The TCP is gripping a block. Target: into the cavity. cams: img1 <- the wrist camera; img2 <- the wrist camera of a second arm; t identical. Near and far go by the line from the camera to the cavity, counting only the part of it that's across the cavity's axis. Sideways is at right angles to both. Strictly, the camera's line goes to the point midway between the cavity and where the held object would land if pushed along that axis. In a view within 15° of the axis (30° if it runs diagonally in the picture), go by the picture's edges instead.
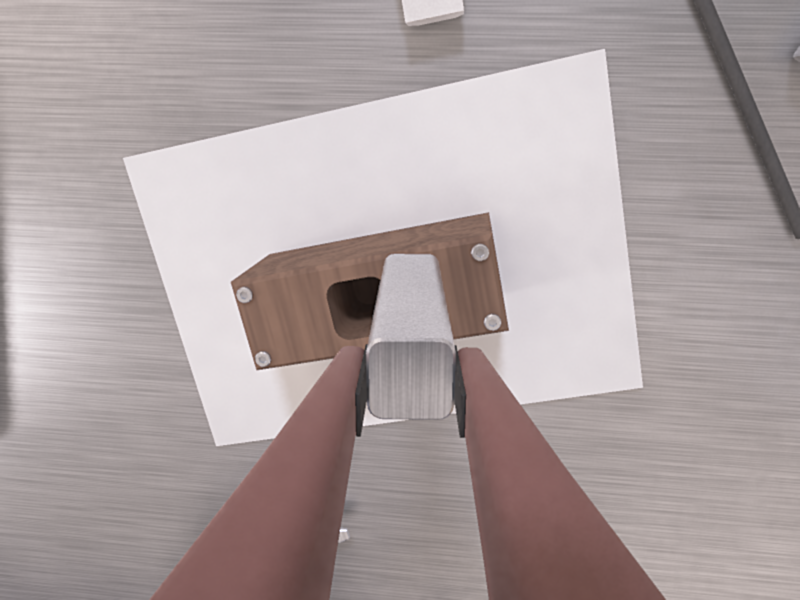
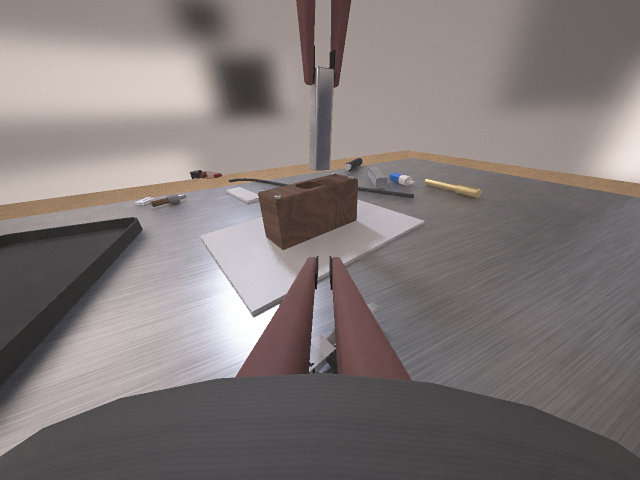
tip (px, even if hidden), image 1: (411, 280)
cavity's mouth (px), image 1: (359, 308)
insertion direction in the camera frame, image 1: [0.11, -0.29, 0.95]
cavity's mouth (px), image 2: (308, 185)
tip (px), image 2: (319, 169)
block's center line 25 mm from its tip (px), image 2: (320, 144)
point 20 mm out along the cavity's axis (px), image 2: (306, 165)
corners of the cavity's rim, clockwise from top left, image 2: (292, 185), (310, 180), (324, 184), (305, 189)
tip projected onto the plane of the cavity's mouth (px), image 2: (320, 179)
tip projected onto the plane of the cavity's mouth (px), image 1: (414, 272)

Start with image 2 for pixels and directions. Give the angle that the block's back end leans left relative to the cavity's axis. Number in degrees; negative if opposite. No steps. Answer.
-4

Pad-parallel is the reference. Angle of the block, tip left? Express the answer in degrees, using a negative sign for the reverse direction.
0

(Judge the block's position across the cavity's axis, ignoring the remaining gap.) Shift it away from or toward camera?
Toward

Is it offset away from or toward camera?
Away

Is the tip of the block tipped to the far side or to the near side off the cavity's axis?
near side

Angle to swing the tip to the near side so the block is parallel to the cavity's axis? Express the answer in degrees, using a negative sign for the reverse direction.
-3

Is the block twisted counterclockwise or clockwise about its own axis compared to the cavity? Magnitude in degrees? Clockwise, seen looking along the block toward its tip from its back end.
clockwise, 12 degrees

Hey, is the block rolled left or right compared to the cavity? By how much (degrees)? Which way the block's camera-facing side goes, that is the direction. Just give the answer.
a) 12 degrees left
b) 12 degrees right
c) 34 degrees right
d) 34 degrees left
a
